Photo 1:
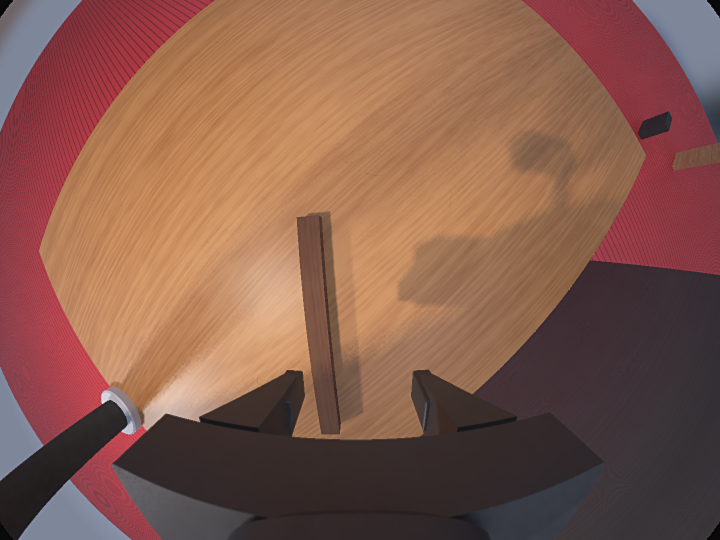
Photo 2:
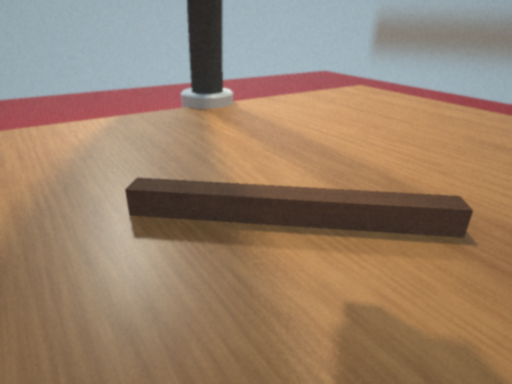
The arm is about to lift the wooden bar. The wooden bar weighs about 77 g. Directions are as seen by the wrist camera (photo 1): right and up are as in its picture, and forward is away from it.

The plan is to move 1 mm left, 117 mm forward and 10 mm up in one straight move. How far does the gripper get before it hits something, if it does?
All the way
